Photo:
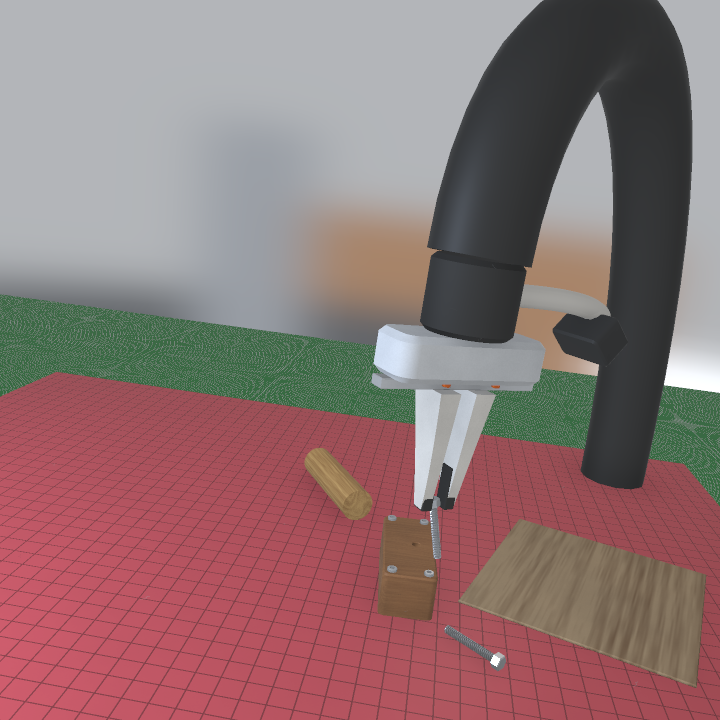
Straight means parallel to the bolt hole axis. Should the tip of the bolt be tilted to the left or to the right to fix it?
The tip should be tilted to the left.
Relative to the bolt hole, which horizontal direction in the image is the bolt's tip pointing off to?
Right
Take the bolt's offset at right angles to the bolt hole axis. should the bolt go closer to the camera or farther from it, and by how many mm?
farther from the camera, 19.7 mm
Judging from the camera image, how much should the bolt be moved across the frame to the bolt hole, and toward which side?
14.1 mm toward the left
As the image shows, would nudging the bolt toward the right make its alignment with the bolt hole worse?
Yes
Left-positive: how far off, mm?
-14.1 mm
